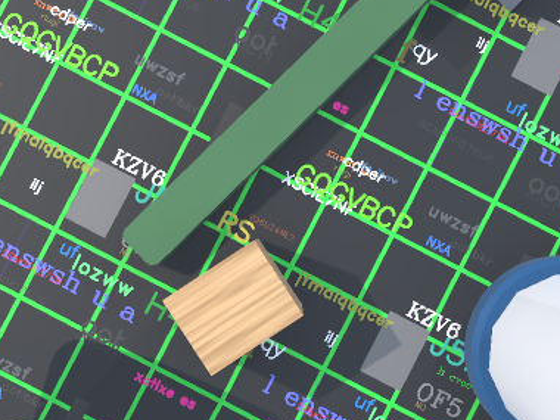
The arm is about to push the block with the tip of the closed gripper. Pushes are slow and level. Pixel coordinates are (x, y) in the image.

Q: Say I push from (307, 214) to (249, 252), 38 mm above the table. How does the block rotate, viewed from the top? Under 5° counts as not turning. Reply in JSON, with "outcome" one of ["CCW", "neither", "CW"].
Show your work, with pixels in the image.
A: In the image, it goes mostly left.
The center of mass is at (236, 302).
The push's line passes above the center of mass.
Pushing left, above the center of mass, turns it counterclockwise.
Answer: {"outcome": "CCW"}
